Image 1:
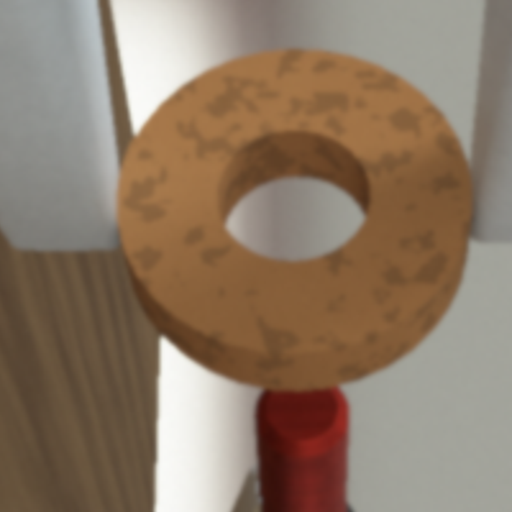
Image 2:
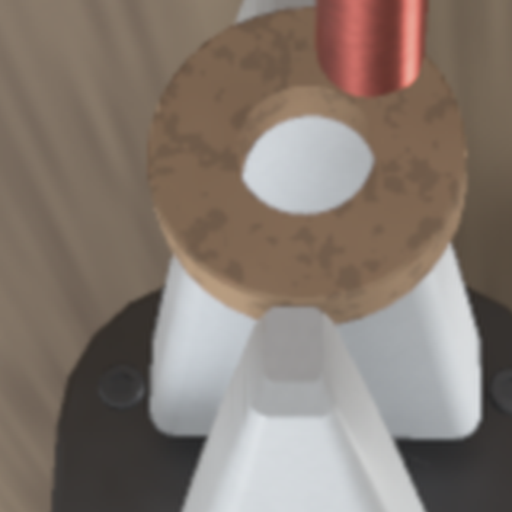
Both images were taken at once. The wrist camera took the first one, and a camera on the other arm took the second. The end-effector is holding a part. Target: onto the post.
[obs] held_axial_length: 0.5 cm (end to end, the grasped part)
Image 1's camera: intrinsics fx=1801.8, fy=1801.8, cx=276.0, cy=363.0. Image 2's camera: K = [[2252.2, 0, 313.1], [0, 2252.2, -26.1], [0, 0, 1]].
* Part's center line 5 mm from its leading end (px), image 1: [293, 194]
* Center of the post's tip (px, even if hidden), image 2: [370, 53]
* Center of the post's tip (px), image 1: [301, 408]
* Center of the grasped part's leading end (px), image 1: [296, 239]

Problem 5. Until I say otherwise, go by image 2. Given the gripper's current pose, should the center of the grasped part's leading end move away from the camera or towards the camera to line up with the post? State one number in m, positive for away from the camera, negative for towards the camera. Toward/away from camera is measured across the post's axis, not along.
0.000
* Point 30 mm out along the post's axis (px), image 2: [365, 244]
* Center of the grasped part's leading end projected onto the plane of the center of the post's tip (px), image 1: [298, 355]
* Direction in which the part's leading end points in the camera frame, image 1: [0.04, 0.45, 0.89]
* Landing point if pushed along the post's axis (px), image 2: [302, 50]
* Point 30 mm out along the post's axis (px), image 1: [298, 132]
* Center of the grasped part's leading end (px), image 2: [305, 148]
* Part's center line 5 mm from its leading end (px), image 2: [309, 178]

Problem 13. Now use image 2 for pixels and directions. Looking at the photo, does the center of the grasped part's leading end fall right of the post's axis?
No

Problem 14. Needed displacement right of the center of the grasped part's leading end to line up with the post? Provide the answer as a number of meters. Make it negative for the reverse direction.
0.004
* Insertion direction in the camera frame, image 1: [0.02, 0.49, 0.87]

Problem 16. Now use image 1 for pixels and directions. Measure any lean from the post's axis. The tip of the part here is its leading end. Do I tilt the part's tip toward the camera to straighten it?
Yes.

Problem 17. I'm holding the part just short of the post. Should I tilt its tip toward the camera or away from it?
Toward the camera.

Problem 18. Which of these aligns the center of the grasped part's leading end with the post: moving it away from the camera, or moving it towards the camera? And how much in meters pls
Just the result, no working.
Towards, 0.004 m
